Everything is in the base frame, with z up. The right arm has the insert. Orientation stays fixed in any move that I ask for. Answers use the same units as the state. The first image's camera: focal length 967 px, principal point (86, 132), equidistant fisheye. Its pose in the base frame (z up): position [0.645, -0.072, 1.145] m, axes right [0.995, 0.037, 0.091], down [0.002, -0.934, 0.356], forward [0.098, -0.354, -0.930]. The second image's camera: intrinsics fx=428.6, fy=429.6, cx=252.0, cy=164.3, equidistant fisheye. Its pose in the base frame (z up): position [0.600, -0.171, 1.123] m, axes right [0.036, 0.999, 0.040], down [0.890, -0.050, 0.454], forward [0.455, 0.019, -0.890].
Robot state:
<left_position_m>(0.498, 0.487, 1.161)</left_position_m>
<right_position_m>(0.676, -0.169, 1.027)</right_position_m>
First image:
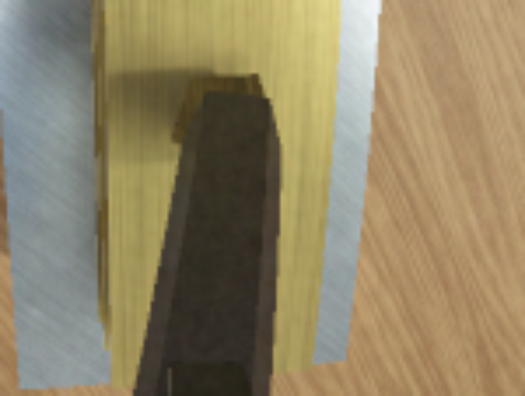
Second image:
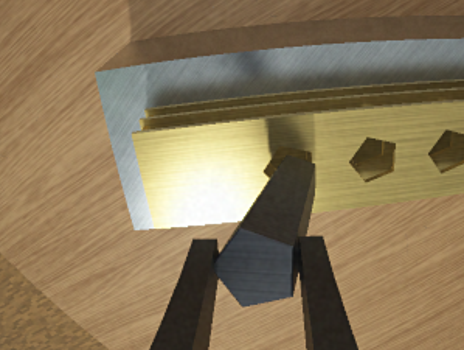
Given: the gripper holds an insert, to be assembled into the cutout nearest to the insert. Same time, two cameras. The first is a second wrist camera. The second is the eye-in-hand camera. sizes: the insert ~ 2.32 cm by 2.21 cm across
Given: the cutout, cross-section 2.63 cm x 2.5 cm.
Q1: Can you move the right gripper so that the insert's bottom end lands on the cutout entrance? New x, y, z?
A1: (0.676, -0.170, 1.017)
